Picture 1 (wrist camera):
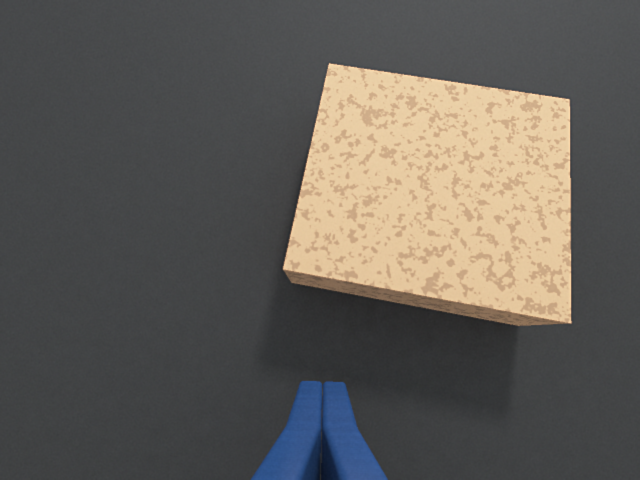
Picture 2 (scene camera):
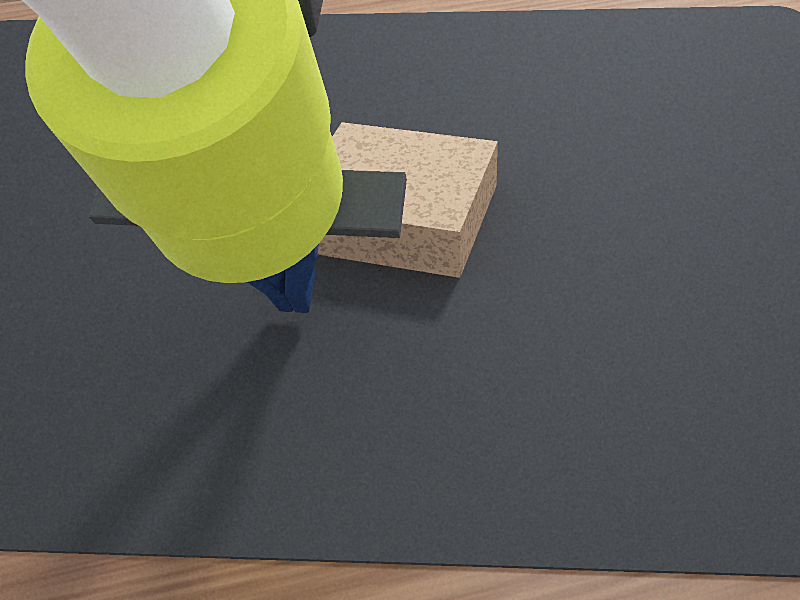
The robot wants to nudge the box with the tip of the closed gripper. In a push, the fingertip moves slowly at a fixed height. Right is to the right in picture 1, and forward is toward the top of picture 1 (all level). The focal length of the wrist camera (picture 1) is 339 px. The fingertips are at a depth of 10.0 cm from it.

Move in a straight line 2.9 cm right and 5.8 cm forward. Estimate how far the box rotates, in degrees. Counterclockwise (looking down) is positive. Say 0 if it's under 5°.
0
